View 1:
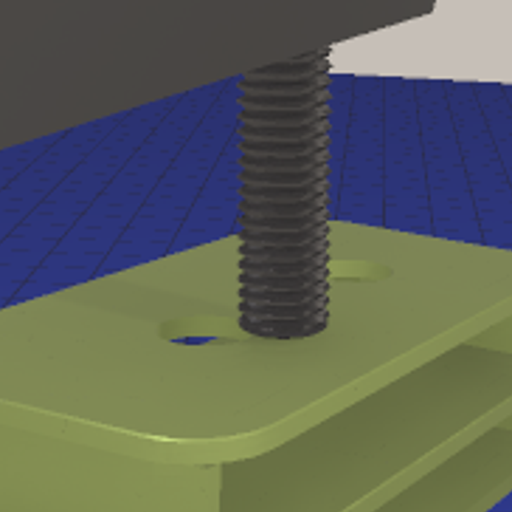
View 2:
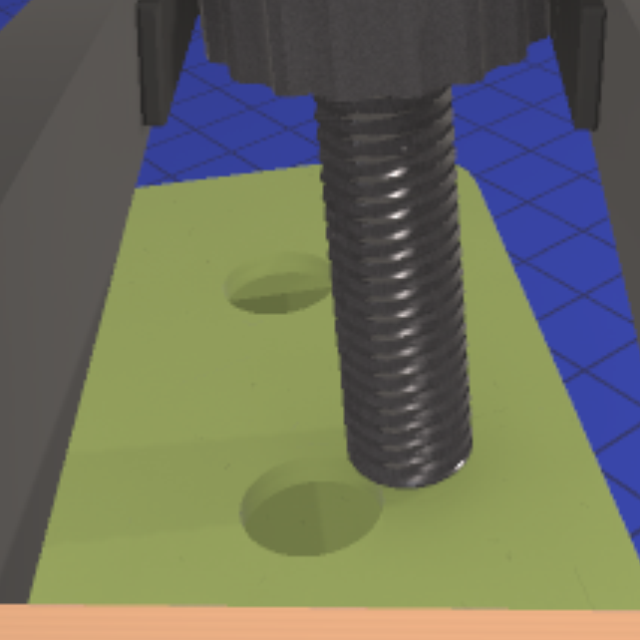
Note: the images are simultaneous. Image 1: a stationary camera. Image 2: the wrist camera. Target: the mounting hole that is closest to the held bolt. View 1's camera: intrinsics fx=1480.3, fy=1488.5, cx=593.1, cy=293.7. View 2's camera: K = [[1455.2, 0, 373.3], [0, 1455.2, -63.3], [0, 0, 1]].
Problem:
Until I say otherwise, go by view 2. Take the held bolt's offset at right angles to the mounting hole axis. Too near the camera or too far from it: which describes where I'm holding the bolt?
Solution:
Too far from it.
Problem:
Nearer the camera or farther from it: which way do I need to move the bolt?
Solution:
Nearer the camera.
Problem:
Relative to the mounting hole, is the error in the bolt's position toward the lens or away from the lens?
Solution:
Away from the lens
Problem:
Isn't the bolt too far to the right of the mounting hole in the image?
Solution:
Yes
